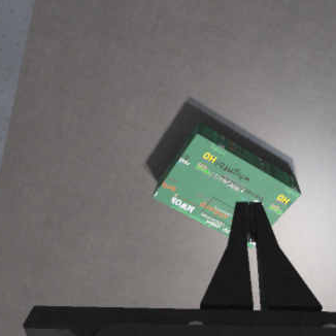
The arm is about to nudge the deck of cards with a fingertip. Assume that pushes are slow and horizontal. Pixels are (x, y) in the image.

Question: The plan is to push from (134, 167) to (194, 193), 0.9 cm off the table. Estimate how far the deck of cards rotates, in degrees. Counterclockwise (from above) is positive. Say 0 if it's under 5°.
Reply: 13
